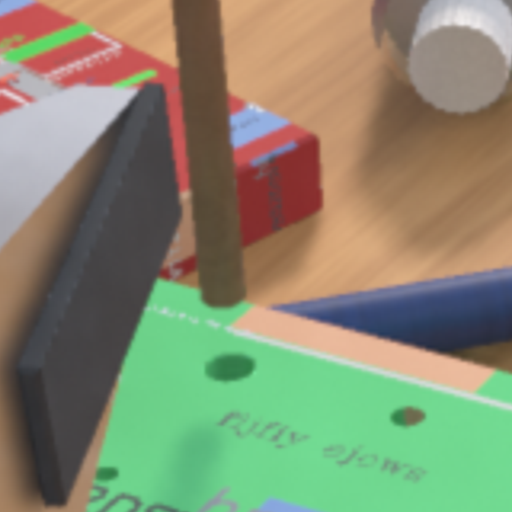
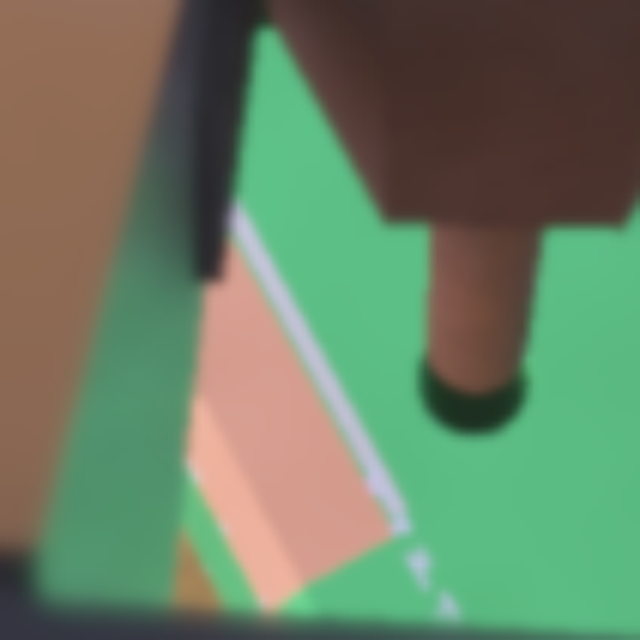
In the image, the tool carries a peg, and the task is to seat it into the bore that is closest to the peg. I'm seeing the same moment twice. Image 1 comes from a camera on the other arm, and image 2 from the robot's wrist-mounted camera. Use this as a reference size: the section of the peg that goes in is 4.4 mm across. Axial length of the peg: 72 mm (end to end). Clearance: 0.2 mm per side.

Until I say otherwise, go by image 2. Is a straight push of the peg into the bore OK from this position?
Yes. It's lined up and straight, so push it straight in.
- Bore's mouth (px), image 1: [229, 367]
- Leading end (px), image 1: [223, 299]
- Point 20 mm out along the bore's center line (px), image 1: [214, 192]
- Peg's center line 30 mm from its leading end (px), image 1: [198, 27]
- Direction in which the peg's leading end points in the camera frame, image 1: [-0.03, 0.88, 0.48]
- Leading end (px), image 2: [476, 341]
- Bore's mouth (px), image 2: [474, 380]
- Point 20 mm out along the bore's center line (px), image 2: [482, 266]
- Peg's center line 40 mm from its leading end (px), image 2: [504, 58]
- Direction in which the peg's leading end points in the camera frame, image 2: [-0.02, 0.38, 0.92]
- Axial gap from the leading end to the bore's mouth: 7.9 mm
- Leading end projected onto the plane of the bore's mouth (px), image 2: [474, 383]
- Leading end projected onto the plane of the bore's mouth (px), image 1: [229, 366]
